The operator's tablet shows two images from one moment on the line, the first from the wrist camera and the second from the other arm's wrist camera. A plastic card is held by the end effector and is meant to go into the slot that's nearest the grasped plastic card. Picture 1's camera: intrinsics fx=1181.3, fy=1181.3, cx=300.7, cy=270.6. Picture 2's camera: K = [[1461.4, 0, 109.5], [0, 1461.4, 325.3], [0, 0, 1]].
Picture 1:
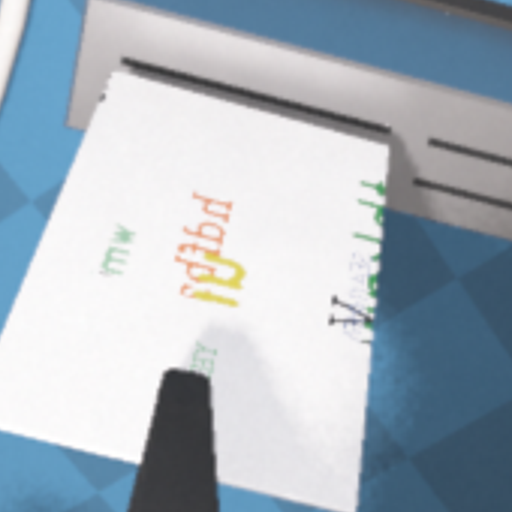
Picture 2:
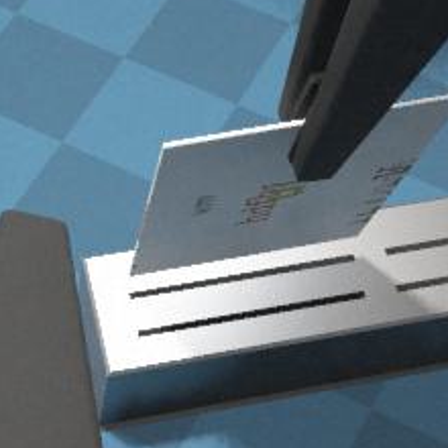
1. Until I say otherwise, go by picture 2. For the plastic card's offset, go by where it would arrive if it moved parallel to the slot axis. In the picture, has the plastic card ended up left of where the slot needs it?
Yes
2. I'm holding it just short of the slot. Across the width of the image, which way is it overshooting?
To the left.
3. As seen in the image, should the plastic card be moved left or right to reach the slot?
Right
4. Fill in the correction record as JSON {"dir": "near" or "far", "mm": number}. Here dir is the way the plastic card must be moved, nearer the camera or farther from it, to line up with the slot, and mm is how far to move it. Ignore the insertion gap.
{"dir": "near", "mm": 0.9}
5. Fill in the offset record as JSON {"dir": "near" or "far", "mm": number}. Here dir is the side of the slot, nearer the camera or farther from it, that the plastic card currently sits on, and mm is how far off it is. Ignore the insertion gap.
{"dir": "far", "mm": 0.9}
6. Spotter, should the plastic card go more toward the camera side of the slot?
Yes
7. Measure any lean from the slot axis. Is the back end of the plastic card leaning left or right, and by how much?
Right, 3°
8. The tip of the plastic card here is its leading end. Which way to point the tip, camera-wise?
Toward the camera.
